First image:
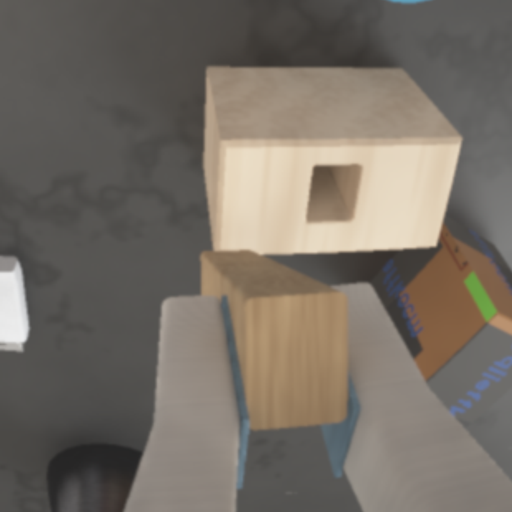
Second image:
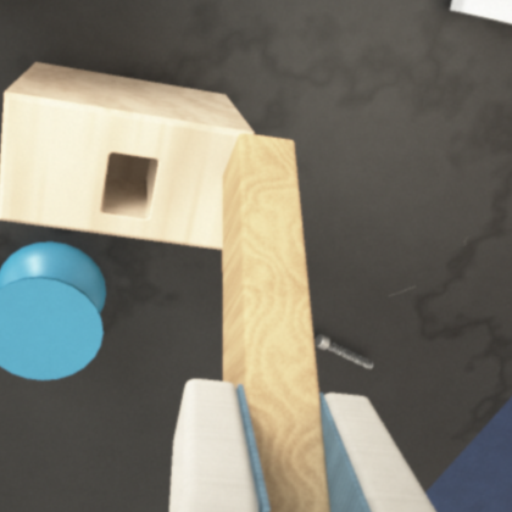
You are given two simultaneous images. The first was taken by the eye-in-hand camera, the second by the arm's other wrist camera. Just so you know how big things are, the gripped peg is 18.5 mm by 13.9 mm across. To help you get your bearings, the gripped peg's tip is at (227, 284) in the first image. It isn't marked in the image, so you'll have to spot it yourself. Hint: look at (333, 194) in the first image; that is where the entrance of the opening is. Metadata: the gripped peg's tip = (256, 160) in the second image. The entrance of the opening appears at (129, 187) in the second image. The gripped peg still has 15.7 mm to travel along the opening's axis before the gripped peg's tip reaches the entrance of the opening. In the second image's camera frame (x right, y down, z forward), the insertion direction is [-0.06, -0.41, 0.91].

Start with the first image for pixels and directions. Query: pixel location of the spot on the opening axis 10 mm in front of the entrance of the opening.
(341, 214)
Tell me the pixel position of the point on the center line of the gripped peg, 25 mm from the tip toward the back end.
(239, 297)
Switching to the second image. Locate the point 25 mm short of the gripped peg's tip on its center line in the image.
(260, 245)
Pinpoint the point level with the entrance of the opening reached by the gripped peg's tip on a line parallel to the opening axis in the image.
(245, 143)
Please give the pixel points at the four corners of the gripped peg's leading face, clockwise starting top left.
(239, 132), (295, 140), (271, 185), (221, 178)
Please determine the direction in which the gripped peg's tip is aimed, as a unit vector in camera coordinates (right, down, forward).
[0.05, -0.84, 0.55]
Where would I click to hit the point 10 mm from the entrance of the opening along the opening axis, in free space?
(129, 200)
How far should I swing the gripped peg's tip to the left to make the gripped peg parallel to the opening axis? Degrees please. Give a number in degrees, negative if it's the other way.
14
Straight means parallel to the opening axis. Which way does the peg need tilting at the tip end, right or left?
Left
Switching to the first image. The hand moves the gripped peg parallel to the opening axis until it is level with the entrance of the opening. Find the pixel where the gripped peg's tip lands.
(223, 249)
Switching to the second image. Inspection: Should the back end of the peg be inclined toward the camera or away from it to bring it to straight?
The back end should be inclined 30° toward the camera.
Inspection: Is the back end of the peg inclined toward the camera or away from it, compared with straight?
The back end is inclined 30° away from the camera.
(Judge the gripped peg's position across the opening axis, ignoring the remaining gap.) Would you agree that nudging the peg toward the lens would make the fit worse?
Yes
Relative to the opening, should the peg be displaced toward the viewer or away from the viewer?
Away from the viewer
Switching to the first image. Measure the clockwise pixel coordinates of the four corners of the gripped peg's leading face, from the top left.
(200, 251), (252, 249), (254, 317), (202, 319)
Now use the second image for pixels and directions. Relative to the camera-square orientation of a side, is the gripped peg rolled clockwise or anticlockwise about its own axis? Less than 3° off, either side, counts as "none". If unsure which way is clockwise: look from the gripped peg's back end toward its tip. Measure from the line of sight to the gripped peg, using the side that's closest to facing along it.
clockwise
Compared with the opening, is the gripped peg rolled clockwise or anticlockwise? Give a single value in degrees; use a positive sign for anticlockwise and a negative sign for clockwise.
1
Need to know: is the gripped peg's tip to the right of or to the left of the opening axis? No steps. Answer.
right
